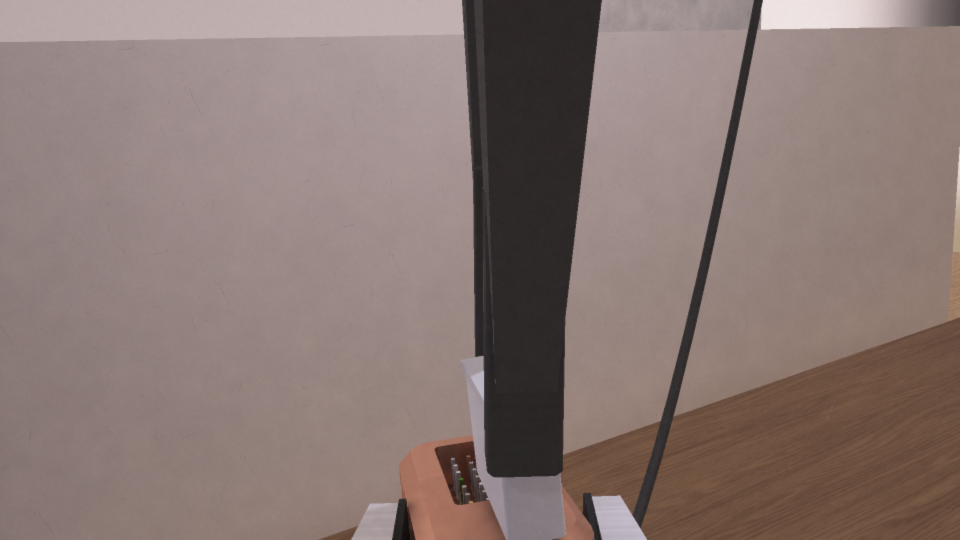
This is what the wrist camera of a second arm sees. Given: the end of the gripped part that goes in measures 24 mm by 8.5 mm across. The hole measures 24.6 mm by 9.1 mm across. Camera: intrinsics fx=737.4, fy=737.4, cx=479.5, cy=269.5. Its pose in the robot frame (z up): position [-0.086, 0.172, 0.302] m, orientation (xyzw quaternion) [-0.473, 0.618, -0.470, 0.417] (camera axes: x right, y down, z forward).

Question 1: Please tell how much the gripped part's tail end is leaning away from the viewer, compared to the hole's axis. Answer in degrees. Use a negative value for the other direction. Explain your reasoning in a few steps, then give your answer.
Leading end at (517, 501)
10 mm back along its center line: (511, 443)
If it were straight, that would be at (512, 441)
The difference has a component of 1.5 px toward the viewer
At about 2.61 px/mm, that's 1.5 / 2.61 = 0.6 mm
Its tail end leans asin(0.6 / 10) = 3° that way, so its leading end points away from the viewer
Final answer: -3

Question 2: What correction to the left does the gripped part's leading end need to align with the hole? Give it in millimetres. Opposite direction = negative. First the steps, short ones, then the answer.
Leading end at (517, 501), hole at (468, 469)
Gap along the axis ≈ 0.9 mm
Pushed straight in, it lands at (518, 506)
Its miss has a component of 45.9 px to the right
Scale that way ≈ 5.98 px/mm
Offset = 45.9 / 5.98 = 7.7 mm
Final answer: 7.7

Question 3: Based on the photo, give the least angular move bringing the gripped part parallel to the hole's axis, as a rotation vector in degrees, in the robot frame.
[2, 3, 0]

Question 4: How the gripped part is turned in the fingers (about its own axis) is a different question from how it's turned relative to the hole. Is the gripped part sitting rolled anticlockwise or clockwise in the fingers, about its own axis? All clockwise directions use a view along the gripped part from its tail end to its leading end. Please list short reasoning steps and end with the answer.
Across its leading end, its midline runs from (491, 506) to (543, 495)
Square in the fingers, that would run from (490, 504) to (544, 498)
So it's rolled about 9° anticlockwise
Final answer: Anticlockwise

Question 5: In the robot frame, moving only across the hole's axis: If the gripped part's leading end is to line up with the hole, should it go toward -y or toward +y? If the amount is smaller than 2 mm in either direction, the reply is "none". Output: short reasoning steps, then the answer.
Move to the right ≈ -7.7 mm, along [-0.18, -0.98, 0.01]
Move away from the viewer ≈ 15.0 mm, along [0.98, -0.18, -0.04]
y: -7.7 × -0.98 + 15.0 × -0.18 = 4.8 mm
Final answer: +y

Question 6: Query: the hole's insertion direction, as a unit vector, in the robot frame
[-0.05, -0.01, -1.00]

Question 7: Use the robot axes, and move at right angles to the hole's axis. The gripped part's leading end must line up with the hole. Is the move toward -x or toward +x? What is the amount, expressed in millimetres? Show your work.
Move to the right ≈ -7.7 mm, along [-0.18, -0.98, 0.01]
Move away from the viewer ≈ 15.0 mm, along [0.98, -0.18, -0.04]
x: -7.7 × -0.18 + 15.0 × 0.98 = 16.1 mm
Final answer: 16.1 mm +x

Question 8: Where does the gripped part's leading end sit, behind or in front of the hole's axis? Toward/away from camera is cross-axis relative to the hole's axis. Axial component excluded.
In front

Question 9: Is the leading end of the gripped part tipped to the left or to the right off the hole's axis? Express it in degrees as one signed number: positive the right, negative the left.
1

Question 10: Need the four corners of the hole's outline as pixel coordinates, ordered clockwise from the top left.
(433, 447), (479, 439), (510, 496), (455, 506)

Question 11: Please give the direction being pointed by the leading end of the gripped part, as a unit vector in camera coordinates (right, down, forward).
[0.11, 0.97, 0.23]

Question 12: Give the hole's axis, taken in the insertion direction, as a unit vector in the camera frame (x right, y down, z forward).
[0.09, 0.98, 0.17]
